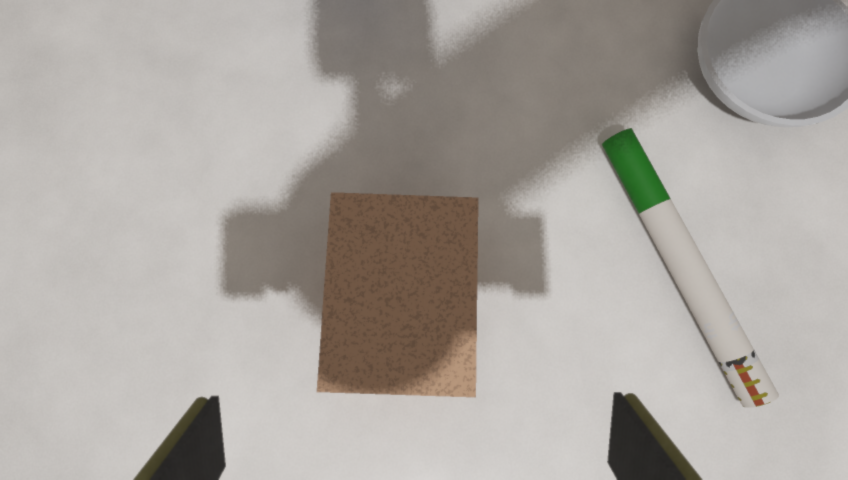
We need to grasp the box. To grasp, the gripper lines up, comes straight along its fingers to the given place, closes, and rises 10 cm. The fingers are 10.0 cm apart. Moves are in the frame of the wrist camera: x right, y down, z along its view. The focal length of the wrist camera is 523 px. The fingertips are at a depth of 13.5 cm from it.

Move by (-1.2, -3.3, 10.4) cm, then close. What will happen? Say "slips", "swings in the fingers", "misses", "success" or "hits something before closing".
success

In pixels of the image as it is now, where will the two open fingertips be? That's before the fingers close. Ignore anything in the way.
(283, 275) and (502, 274)

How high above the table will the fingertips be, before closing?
1.8 cm

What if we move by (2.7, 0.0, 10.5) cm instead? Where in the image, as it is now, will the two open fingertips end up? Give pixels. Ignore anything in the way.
(369, 347) and (586, 345)
